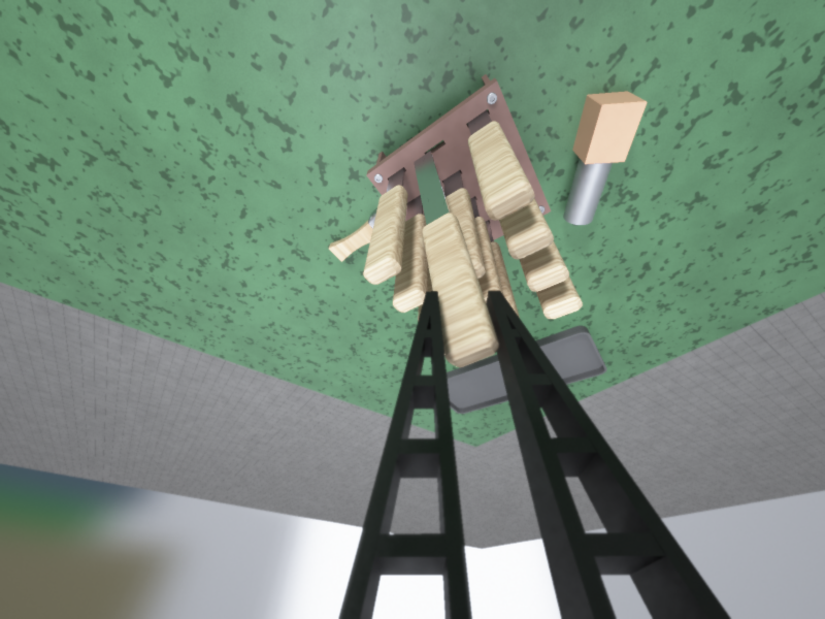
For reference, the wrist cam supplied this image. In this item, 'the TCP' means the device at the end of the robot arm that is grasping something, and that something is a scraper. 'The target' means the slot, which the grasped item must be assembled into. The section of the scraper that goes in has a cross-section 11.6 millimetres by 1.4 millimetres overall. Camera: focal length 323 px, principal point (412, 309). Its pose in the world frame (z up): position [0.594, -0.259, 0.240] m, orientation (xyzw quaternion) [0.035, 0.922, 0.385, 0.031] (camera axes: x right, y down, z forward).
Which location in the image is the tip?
(422, 156)
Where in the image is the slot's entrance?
(434, 148)
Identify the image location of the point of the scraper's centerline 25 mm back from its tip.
(427, 176)
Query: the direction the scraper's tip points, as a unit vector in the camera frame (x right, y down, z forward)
[-0.09, -0.74, 0.66]
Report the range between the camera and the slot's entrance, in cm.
21.3 cm
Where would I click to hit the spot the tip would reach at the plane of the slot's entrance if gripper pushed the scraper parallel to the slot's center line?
(422, 154)
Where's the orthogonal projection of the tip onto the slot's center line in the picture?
(435, 151)
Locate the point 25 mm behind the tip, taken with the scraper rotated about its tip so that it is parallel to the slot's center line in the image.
(421, 174)
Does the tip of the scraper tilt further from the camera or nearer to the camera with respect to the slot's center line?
nearer
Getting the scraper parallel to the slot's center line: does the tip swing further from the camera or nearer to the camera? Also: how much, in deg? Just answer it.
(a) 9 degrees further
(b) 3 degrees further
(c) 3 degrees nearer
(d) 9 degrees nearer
b
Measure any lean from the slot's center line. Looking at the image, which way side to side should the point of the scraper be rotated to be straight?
Right
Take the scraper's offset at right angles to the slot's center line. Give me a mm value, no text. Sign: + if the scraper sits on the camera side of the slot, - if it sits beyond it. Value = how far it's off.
-2.9
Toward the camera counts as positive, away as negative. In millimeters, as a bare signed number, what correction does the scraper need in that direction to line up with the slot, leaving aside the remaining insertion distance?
2.9
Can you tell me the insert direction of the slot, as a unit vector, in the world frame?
[0.00, 0.00, -1.00]
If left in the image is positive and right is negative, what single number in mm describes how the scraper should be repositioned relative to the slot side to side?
-7.5 mm
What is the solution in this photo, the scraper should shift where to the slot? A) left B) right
B
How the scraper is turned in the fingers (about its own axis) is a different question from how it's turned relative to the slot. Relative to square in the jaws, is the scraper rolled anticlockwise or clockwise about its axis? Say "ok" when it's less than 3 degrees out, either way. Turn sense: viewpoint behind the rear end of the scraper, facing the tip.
anticlockwise
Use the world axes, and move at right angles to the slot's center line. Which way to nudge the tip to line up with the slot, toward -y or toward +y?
-y
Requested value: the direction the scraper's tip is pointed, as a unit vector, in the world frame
[0.11, -0.06, -0.99]
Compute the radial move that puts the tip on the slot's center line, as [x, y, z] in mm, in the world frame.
[-7.6, -2.6, 0.0]
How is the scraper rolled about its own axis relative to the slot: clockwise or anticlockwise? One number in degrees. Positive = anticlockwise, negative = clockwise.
-2
